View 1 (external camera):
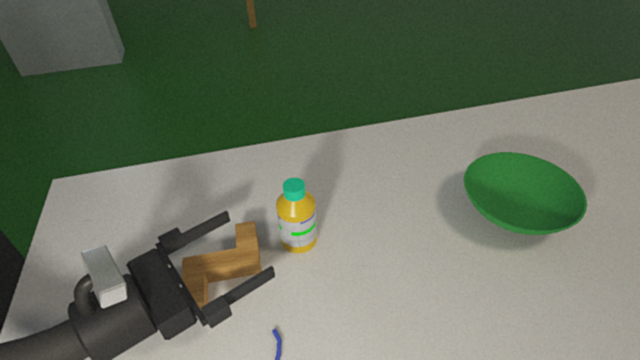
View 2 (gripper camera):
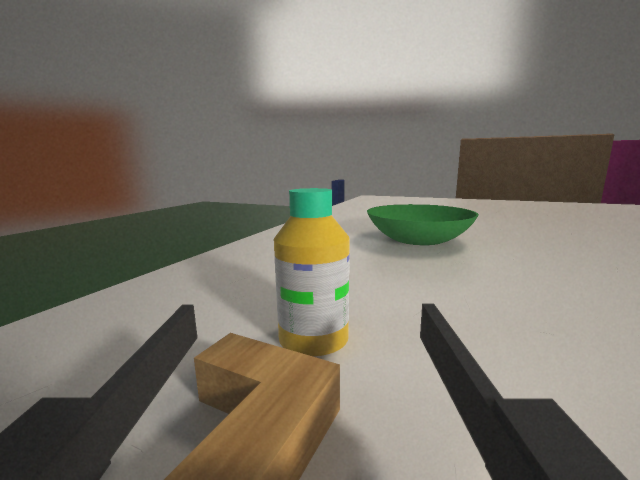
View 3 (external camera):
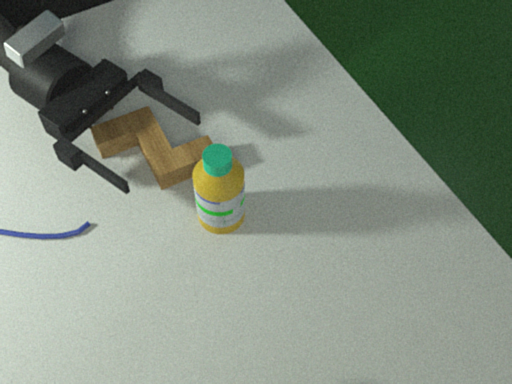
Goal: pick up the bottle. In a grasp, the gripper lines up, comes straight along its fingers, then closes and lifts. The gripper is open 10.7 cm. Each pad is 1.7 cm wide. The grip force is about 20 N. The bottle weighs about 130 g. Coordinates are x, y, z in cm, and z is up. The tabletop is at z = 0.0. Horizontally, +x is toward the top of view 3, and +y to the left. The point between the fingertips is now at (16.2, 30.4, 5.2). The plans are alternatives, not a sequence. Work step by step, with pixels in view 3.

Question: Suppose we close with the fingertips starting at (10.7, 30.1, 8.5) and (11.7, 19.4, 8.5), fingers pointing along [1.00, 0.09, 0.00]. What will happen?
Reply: Open fingertips: (160, 178) and (272, 170)
Their height above the table: 8.5 cm
Way in: clear.
The fingers overlap it by 1.6 cm from their tips.
They meet a corner or a slope.
That's too steep for friction to hold.
Answer: It slips out of the fingers as they lift.

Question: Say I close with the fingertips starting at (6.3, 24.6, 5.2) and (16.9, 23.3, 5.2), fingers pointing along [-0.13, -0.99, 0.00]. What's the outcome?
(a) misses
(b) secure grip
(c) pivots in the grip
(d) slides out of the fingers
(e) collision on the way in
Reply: Open fingertips: (217, 235) and (233, 147)
Their height above the table: 5.2 cm
Way in: clear.
The fingers overlap it by 3.2 cm from their tips.
Width at the pads: 5.0 cm
Once gripped, the pads press on it head-on.
Weight: about 130 g
Center of mass: (219, 190)
The pads can hold that.
Answer: b
